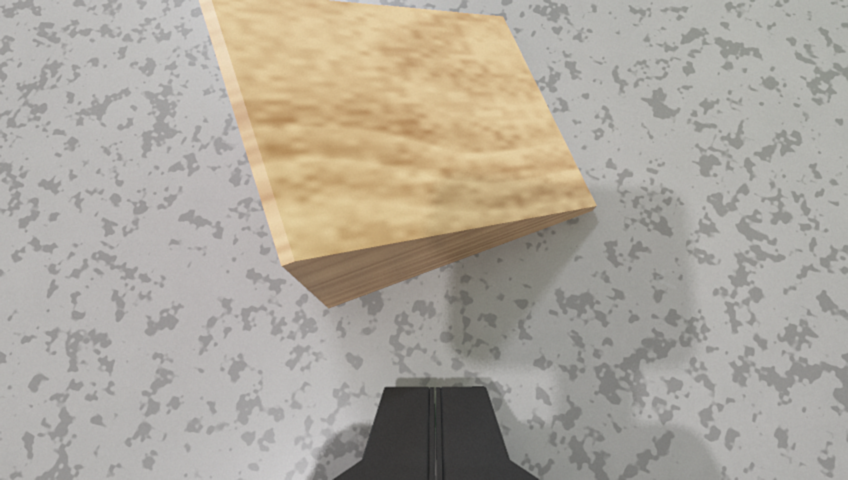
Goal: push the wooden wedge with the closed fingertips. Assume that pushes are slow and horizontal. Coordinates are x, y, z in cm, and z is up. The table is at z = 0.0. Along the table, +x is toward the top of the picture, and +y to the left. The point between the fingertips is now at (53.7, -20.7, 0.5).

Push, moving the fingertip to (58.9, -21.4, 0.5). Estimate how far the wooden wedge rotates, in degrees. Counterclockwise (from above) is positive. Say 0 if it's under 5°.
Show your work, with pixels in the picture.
The push goes from (435, 415) to (465, 155).
In the picture, it goes mostly up.
The center of mass is at (380, 143). Projected to the push's height, it's at (383, 159).
The push's line passes right of the center of mass.
Pushing up, right of the center of mass, turns it counterclockwise.
Answer: 23
